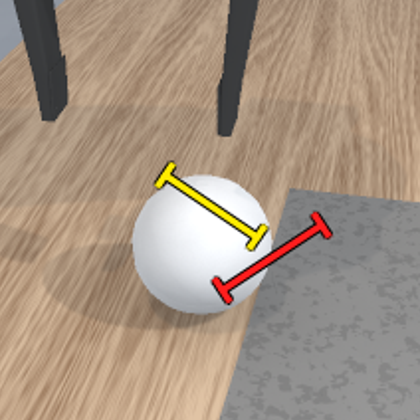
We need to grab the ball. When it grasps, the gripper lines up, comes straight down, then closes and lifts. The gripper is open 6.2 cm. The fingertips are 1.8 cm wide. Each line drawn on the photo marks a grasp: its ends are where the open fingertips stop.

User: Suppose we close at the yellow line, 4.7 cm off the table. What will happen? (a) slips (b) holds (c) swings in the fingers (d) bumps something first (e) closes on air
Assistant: a
